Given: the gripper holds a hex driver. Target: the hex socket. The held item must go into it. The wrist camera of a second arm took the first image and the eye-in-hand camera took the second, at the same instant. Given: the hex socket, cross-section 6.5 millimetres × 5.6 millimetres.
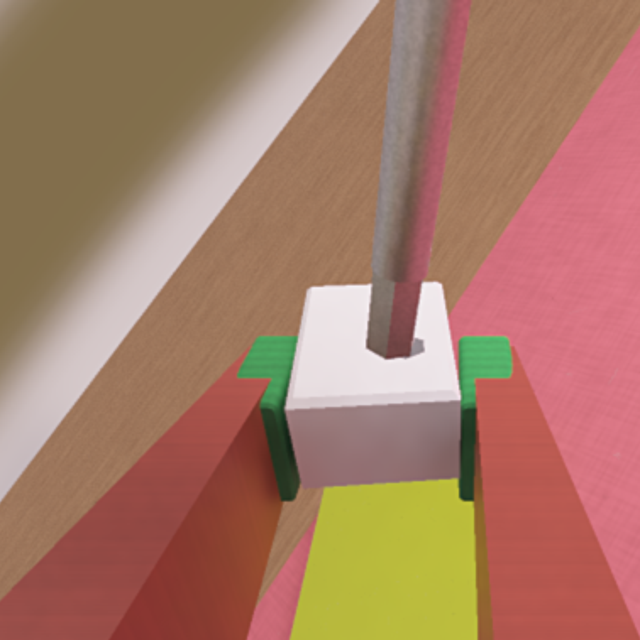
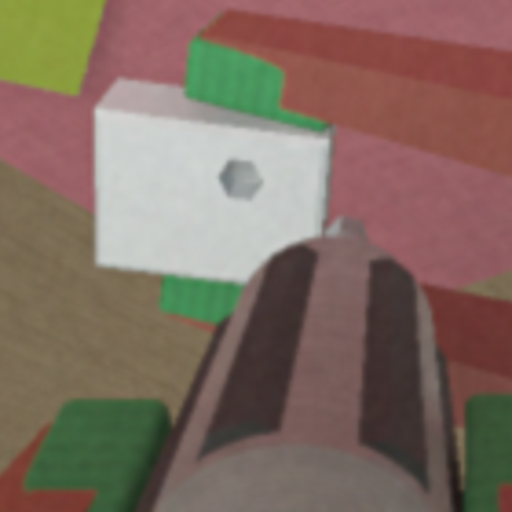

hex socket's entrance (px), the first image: [405, 346]
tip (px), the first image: [389, 347]
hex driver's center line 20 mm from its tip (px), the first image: [412, 171]
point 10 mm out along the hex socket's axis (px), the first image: [401, 284]
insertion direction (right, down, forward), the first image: [-0.01, 0.77, 0.64]
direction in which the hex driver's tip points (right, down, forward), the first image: [-0.17, 0.75, 0.63]
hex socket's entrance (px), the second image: [240, 179]
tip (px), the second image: [347, 235]
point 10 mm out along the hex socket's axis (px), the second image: [229, 205]
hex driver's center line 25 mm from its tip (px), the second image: [341, 282]
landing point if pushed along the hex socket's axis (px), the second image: [353, 207]
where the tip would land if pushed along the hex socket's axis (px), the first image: [394, 418]
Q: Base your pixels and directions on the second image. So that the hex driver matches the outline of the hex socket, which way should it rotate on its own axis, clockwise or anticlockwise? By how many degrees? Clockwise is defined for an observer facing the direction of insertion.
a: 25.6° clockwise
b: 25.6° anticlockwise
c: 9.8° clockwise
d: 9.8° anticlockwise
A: d
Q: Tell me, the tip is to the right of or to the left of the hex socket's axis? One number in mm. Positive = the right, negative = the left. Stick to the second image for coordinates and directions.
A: 15.9
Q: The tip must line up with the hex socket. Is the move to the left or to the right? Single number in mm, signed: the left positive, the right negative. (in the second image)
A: 15.9
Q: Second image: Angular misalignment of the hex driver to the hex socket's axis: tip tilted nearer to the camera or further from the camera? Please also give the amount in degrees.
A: 9.4° further
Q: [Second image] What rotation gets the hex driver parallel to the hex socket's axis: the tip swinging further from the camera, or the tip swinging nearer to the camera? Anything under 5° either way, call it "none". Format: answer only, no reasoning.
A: nearer
